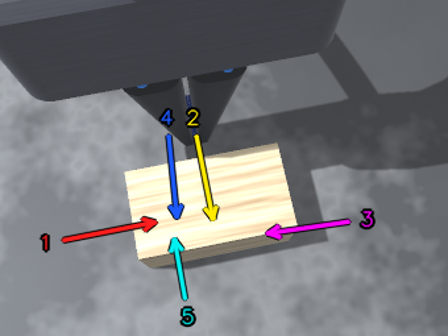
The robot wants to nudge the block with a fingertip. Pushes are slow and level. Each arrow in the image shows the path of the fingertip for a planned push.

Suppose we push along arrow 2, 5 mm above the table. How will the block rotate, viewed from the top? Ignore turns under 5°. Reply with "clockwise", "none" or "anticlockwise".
none
